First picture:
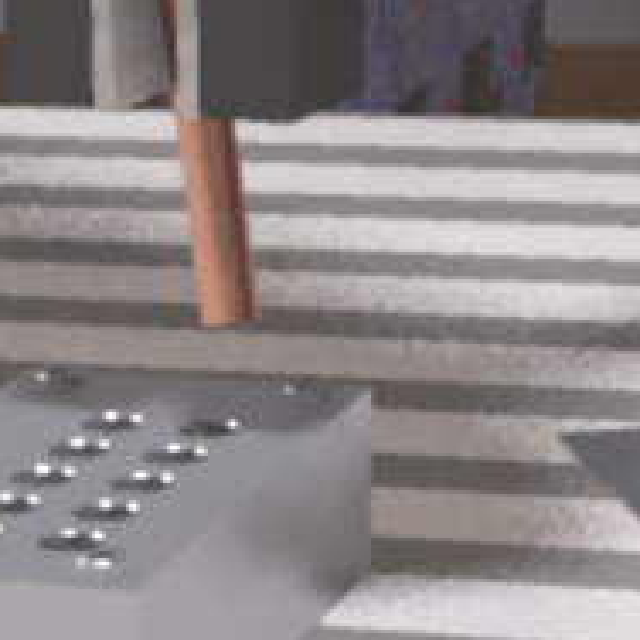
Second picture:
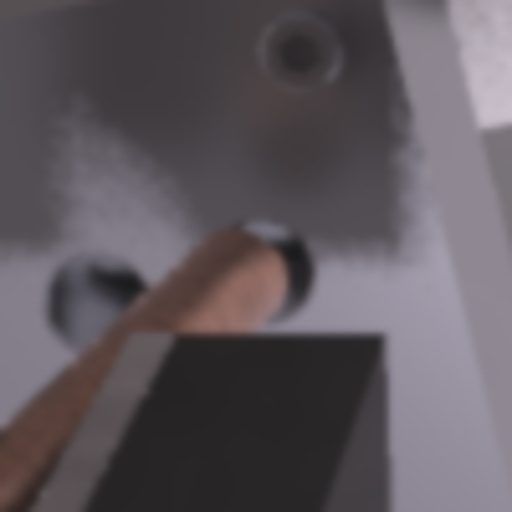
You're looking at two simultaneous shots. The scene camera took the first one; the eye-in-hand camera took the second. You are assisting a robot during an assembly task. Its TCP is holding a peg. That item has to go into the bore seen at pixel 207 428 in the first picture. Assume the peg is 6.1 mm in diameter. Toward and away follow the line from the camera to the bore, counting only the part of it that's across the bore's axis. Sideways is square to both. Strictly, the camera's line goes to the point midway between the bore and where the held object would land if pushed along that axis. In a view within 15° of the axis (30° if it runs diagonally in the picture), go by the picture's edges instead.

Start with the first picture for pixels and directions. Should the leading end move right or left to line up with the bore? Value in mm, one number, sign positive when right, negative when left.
-2.6
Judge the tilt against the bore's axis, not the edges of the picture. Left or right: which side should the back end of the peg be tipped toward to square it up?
Right
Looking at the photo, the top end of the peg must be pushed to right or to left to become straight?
right
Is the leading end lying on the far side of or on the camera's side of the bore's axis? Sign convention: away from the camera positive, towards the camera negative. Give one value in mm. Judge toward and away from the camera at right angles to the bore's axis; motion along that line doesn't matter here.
3.1
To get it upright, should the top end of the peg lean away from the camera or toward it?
toward
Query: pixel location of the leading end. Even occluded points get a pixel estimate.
(230, 319)
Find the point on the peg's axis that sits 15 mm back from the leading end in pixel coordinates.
(212, 177)
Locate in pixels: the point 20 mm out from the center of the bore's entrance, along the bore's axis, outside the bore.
(204, 242)
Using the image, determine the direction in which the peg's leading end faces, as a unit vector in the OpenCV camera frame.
[0.16, 0.96, 0.24]
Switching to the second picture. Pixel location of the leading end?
(236, 277)
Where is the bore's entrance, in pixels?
(261, 273)
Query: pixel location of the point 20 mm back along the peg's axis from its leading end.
(109, 404)
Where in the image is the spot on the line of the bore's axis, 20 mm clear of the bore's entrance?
(198, 403)
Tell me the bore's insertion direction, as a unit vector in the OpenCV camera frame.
[-0.01, -0.25, 0.97]
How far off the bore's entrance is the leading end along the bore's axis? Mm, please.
10.9 mm
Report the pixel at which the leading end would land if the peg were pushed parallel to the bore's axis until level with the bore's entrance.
(268, 213)
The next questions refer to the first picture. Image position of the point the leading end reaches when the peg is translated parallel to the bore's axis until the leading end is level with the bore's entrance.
(232, 420)
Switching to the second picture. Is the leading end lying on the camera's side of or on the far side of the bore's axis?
camera's side
